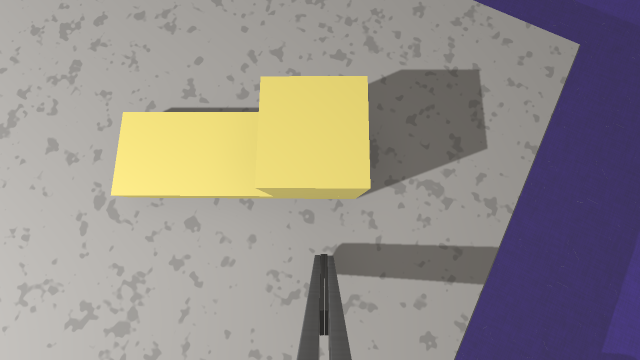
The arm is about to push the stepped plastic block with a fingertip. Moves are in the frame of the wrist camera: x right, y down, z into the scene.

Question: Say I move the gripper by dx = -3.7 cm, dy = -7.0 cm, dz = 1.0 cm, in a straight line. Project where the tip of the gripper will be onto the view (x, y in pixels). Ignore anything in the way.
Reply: (263, 144)

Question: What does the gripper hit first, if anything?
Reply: The stepped plastic block

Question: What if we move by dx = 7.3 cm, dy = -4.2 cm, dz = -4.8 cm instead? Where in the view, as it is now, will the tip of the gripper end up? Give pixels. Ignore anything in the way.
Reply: (522, 196)

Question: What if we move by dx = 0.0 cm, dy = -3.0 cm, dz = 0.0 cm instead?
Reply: (324, 211)
